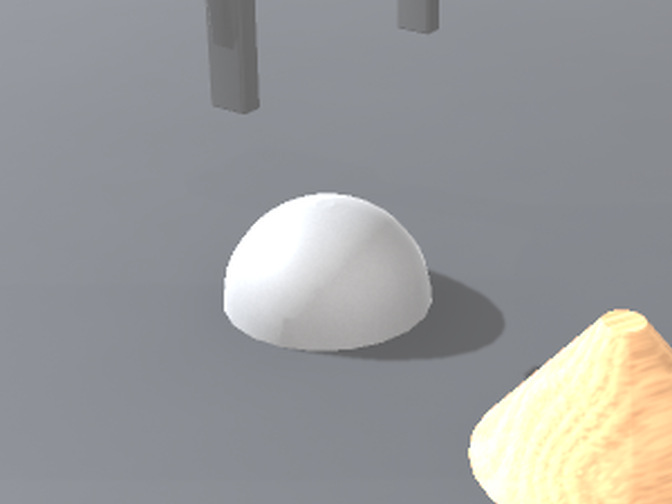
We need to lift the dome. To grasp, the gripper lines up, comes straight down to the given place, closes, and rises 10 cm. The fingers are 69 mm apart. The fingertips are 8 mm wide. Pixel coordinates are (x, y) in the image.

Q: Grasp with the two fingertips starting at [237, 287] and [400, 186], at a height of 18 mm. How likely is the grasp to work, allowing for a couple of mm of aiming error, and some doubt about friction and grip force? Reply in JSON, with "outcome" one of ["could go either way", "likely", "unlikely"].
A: {"outcome": "could go either way"}
